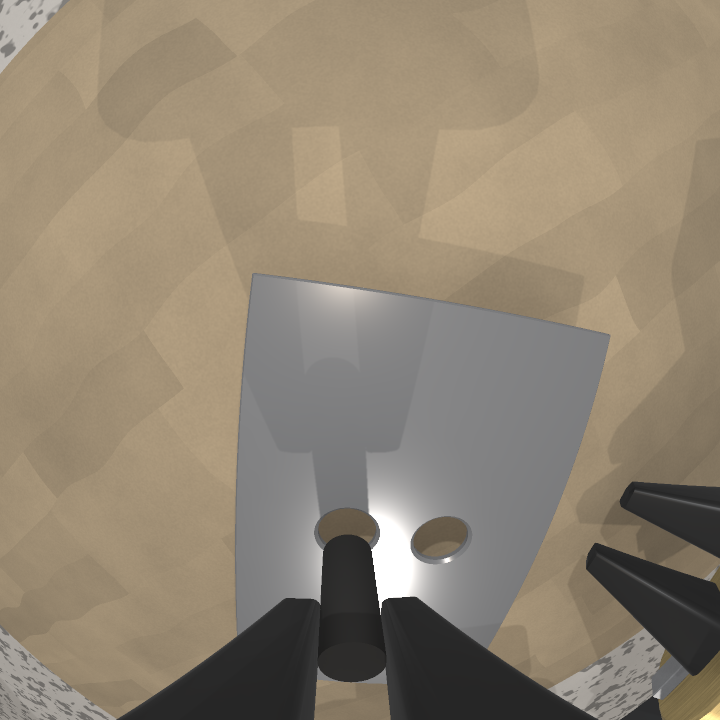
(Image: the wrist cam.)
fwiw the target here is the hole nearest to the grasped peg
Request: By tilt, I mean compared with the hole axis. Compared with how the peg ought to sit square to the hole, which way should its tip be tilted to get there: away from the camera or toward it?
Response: Toward it
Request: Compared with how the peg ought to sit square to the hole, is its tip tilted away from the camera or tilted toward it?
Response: Away from the camera
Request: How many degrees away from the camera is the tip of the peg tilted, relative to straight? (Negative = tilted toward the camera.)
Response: 6°
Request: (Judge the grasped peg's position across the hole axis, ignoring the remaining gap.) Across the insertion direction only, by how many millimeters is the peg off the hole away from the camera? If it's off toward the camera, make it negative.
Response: +2.2 mm
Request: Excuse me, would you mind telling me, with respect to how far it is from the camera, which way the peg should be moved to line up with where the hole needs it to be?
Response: Nearer the camera
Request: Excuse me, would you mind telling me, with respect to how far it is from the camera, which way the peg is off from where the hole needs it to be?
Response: Too far from the camera
